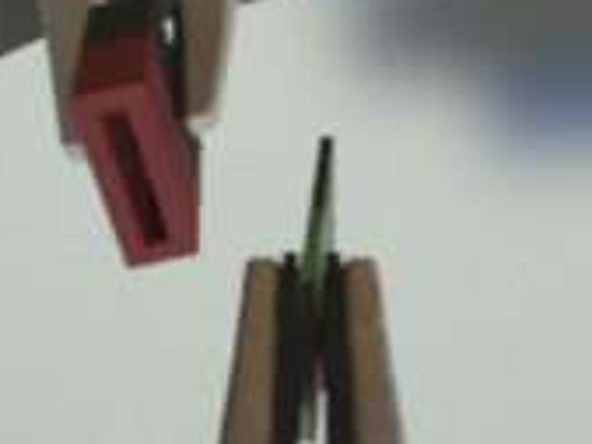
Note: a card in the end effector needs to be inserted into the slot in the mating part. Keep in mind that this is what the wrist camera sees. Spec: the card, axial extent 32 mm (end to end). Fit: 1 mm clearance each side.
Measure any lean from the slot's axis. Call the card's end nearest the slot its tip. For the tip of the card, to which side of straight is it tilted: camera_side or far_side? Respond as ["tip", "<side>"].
["tip", "far_side"]
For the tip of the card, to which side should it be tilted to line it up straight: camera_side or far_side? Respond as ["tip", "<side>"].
["tip", "camera_side"]
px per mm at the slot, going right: 6.4
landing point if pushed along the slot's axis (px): (320, 157)
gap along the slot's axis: 11.7 mm
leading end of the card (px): (326, 207)
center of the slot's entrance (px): (135, 179)
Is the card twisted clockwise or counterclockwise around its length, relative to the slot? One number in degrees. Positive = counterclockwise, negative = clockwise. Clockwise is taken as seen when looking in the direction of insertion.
-12
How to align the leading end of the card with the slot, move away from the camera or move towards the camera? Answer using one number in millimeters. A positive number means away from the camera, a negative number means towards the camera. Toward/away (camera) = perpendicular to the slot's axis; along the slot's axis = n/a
3.4
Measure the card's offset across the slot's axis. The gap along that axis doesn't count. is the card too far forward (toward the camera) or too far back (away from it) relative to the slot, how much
too far forward, 3.4 mm
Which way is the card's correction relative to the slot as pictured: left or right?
Left
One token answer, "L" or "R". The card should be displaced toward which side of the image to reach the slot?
L
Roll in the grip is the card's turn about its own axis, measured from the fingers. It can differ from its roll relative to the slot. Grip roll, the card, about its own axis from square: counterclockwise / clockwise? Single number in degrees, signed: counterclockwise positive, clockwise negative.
0
